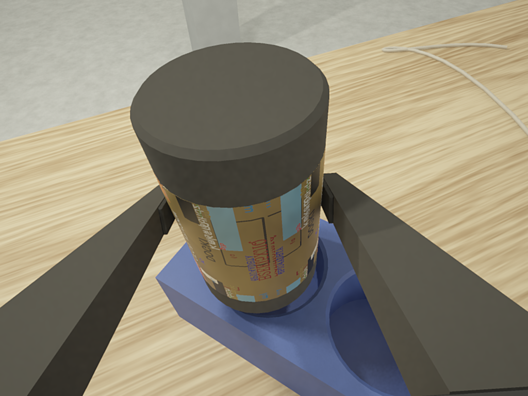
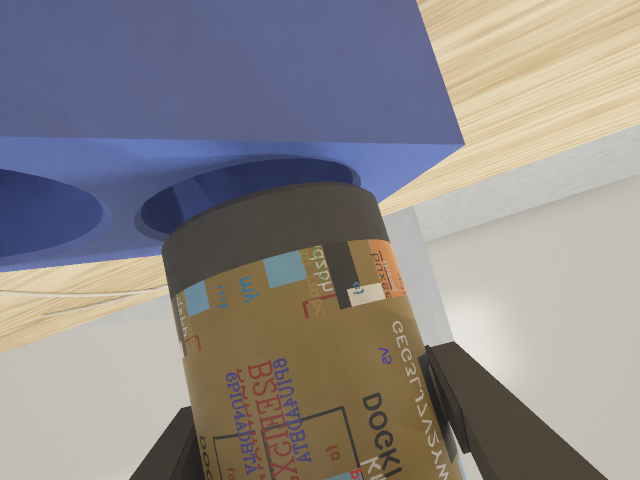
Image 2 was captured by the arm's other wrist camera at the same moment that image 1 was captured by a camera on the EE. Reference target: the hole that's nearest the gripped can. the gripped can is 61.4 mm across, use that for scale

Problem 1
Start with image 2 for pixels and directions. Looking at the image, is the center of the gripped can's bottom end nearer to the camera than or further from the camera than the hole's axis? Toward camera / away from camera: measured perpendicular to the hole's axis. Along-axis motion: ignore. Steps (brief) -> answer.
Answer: Image 2: leading end at [271, 225], hole at [253, 210]
Image 1: leading end at [259, 258], hole at [268, 259]
Let g be the gap along the axis, d the offset away from image 2's camera, and s the offset to the right in image 2
s ≈ 4.3 mm
In image 2 it looks 5.4 mm out along the axis: 0.95 g + 0.32 d - 0.01 s = 5.4
In image 1 it looks 0.4 mm out along the axis: 0.5 g + 0.85 d + 0.16 s = 0.4
Solving: g = 7.3 mm, d = -4.6 mm
Final answer: nearer

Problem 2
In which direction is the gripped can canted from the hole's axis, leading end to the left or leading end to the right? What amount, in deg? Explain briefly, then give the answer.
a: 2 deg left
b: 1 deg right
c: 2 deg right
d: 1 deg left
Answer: Leading end at [271, 225]
50 mm back along its center line: [317, 402]
If it were straight, that would be at [310, 404]
The difference has a component of 7.3 px to the right
At about 3.83 px/mm, that's 7.3 / 3.83 = 1.9 mm
Its back end leans asin(1.9 / 50) = 2° that way, so its leading end points to the left
Final answer: a
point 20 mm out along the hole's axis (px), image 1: [267, 239]
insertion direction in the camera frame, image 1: [0.04, 0.65, 0.76]
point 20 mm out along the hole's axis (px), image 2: [267, 274]
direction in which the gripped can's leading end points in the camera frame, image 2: [-0.27, -0.94, 0.22]
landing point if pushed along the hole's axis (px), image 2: [266, 202]
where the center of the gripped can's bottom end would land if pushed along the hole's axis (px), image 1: [259, 265]

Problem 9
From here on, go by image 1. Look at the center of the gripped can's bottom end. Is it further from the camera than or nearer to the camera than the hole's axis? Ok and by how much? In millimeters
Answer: nearer, 3.6 mm
